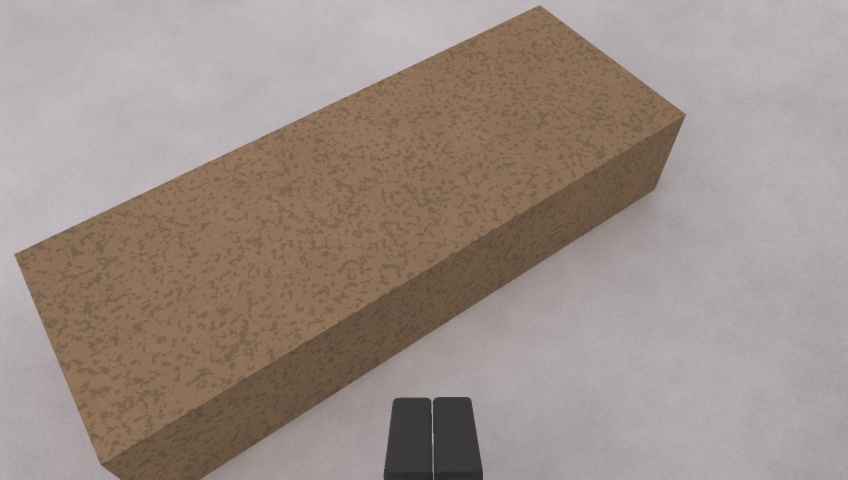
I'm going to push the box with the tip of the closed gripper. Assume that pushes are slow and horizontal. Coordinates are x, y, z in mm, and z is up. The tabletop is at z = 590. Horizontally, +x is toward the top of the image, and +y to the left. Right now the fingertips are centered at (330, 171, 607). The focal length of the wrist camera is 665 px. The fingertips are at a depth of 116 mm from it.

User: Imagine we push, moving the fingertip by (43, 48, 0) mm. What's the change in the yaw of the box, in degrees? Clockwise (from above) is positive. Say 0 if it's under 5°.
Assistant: 31

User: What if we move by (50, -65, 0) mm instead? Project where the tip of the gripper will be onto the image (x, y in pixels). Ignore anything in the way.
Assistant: (732, 231)

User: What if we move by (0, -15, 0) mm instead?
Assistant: (518, 468)
